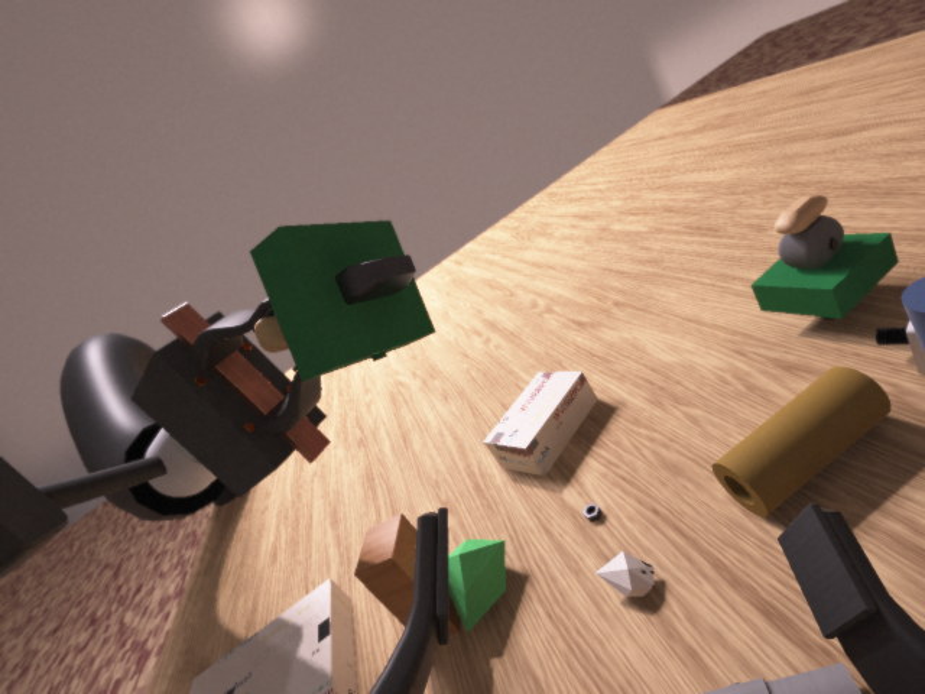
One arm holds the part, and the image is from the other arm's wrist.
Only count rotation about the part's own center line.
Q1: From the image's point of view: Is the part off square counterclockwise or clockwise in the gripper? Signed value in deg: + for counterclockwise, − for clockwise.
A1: -20
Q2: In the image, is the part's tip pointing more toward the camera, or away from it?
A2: Toward
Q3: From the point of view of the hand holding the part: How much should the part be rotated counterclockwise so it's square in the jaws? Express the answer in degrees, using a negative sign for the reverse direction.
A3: -20
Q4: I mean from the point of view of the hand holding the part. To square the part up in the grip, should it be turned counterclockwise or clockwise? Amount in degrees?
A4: Clockwise, 20°
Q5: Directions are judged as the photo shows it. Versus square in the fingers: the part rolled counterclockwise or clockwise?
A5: Clockwise
